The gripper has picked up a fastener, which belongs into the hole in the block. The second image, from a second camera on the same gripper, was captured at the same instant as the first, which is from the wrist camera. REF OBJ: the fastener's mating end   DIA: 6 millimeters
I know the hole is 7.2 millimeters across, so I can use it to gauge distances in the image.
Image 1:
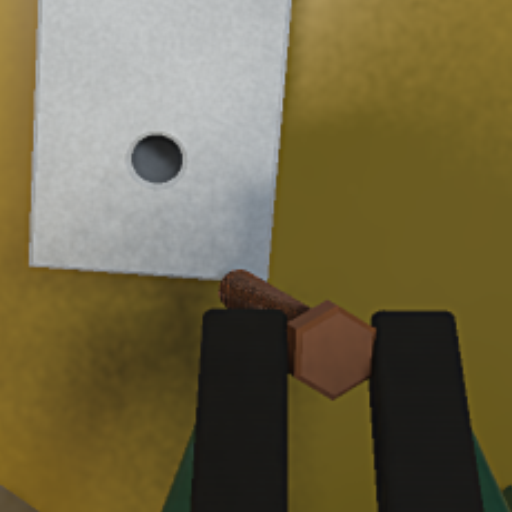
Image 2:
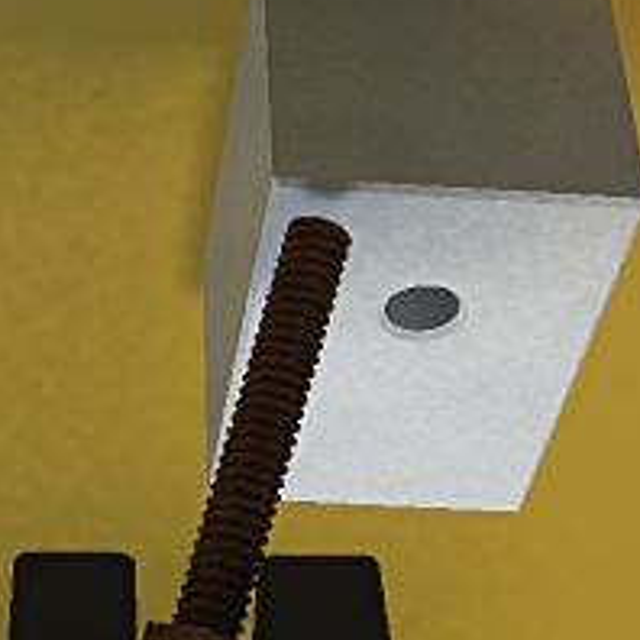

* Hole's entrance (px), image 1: (156,160)
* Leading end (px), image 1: (238,289)
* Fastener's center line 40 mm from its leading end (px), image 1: (327,347)
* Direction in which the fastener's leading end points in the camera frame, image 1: [-0.29, -0.07, 0.95]
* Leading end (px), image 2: (320,232)
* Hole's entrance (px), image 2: (423,313)
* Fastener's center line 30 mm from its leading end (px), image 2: (231,543)
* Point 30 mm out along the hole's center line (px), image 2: (451,585)
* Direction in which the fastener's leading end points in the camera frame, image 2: [0.28, -0.86, 0.42]
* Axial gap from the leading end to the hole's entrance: 4.6 mm
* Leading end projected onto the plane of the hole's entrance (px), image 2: (317,192)
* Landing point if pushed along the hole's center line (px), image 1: (239,277)

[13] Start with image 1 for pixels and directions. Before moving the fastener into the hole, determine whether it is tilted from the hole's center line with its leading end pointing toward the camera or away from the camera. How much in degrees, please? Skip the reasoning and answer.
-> Away, 15 deg

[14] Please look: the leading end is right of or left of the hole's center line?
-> Right

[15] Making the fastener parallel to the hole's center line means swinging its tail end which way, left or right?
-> Left

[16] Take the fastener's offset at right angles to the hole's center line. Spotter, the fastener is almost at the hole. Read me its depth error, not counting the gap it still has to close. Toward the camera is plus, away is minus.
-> -15.5 mm
